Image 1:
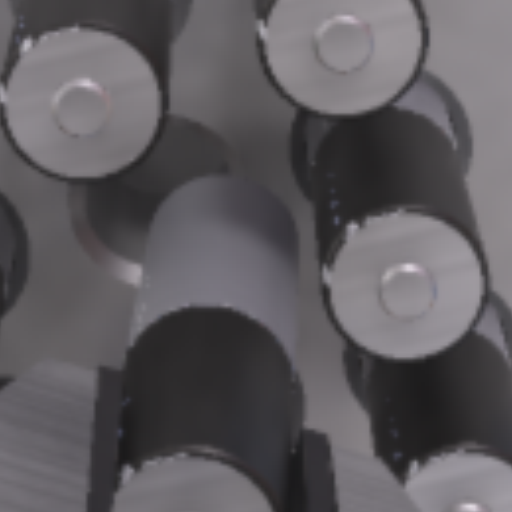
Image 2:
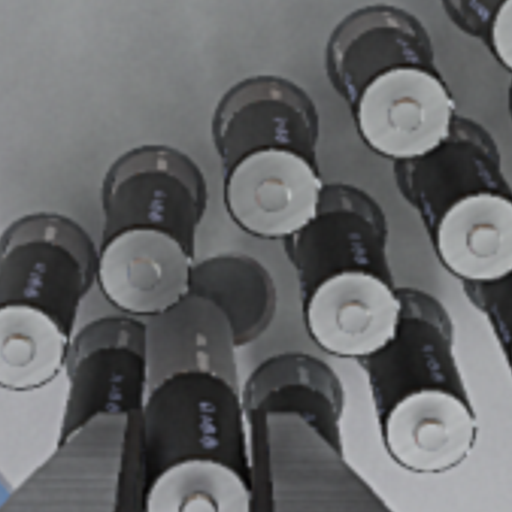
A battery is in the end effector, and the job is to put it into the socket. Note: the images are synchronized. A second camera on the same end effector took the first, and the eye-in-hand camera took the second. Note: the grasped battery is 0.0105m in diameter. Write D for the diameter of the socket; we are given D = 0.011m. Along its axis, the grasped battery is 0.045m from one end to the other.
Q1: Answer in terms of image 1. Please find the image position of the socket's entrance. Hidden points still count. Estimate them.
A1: [159, 201]
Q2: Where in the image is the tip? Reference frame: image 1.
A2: [223, 245]
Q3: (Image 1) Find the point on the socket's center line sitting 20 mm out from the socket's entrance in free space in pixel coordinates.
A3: [152, 305]
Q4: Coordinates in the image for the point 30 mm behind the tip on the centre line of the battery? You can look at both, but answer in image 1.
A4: [202, 429]
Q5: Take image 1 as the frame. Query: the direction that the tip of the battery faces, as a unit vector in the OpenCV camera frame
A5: [0.04, -0.21, 0.98]
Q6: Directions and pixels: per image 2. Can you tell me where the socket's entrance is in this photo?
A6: [224, 299]
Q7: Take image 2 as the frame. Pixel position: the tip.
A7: [188, 334]
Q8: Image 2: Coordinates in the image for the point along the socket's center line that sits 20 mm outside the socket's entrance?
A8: [225, 363]
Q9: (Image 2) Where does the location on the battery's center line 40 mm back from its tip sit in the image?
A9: [197, 487]
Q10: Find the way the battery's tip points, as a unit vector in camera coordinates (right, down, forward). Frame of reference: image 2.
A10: [-0.04, -0.22, 0.98]
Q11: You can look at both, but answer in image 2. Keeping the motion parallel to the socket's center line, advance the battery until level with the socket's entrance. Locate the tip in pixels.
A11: [189, 309]
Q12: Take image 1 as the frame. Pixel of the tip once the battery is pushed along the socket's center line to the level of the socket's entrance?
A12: [223, 203]
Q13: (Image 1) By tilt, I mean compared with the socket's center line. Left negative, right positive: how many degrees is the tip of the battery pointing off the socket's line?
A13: 2.5°
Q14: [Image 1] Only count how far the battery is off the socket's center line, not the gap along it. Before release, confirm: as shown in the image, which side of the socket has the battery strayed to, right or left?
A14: Right
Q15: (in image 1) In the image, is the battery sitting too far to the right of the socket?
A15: Yes
